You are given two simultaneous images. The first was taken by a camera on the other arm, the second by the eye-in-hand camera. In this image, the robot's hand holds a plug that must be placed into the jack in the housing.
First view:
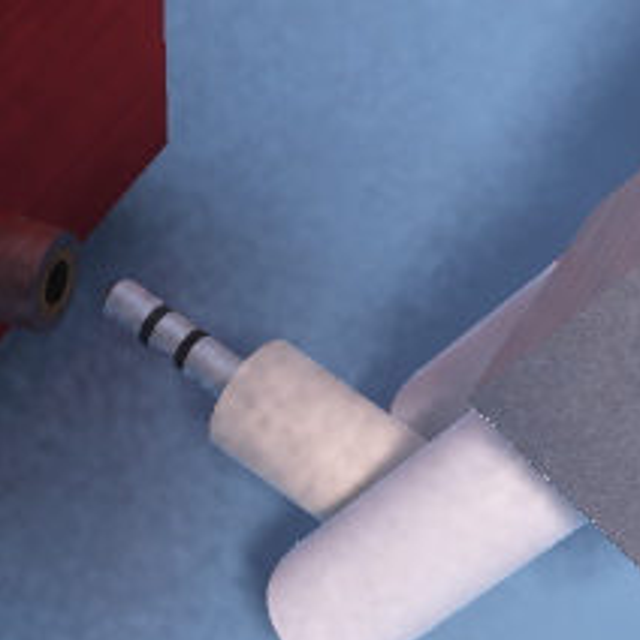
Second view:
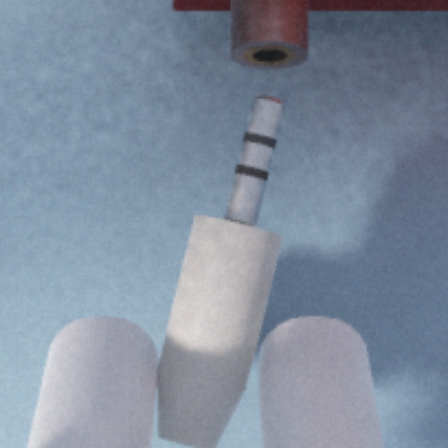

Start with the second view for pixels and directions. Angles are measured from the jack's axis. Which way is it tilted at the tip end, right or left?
right
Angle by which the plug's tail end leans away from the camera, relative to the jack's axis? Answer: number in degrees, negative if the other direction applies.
11
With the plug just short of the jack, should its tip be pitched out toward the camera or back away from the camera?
Back away from the camera
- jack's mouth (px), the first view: [56, 282]
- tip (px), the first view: [113, 294]
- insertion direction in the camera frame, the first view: [-0.91, -0.32, 0.26]
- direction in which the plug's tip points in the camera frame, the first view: [-0.77, -0.59, 0.25]
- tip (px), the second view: [270, 98]
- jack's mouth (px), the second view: [269, 55]
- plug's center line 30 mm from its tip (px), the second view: [202, 374]
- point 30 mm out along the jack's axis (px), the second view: [271, 330]
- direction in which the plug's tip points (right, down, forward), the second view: [0.24, -0.97, 0.03]
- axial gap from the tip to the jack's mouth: 5.0 mm
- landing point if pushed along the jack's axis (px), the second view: [269, 53]
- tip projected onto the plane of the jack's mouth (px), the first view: [55, 277]
